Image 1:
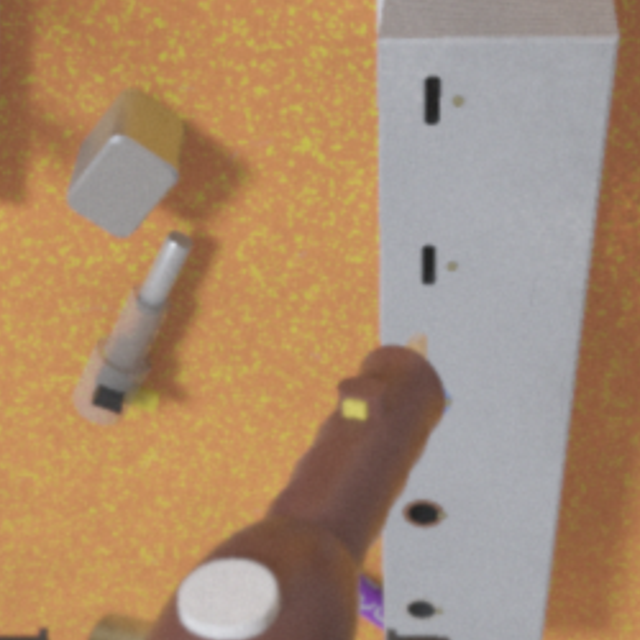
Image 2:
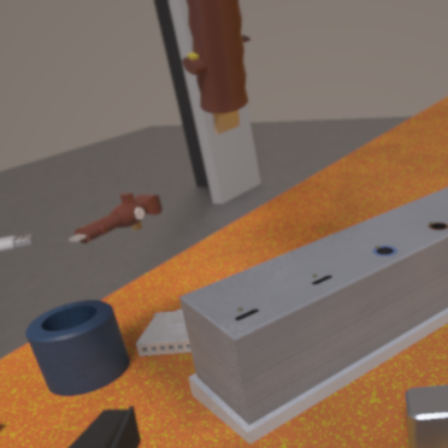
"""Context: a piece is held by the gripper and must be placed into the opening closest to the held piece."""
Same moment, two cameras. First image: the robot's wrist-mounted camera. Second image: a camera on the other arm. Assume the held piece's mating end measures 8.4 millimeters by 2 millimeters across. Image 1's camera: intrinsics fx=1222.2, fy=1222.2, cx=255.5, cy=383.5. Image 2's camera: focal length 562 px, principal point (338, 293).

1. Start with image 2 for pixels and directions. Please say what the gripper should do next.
Tilt the piece's tail end 17° away from the camera, pivoting on its leading end. Twist it 3° clockwise, as seen from its tail end. Move the piece 2.4 mm left and 2.2 mm toward the camera. Then slide it straight in.
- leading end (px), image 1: (420, 358)
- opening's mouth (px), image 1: (432, 100)
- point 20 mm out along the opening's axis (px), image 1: (427, 165)
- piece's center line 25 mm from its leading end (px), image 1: (352, 474)
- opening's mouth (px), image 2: (247, 314)
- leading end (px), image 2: (227, 128)
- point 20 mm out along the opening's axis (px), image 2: (239, 262)
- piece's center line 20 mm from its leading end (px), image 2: (219, 59)
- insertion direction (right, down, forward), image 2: [0.04, 0.86, 0.51]
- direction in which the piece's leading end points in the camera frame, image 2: [-0.05, 0.69, 0.73]
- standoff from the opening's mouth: 61.8 mm
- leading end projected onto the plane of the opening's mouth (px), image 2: (253, 310)
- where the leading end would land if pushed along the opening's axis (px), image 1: (436, 118)
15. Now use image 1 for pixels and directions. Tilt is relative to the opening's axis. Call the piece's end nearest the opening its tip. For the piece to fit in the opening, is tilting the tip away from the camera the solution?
No
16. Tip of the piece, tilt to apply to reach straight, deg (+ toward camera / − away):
6°
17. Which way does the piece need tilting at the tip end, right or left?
Left
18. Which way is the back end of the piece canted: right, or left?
It's canted left.
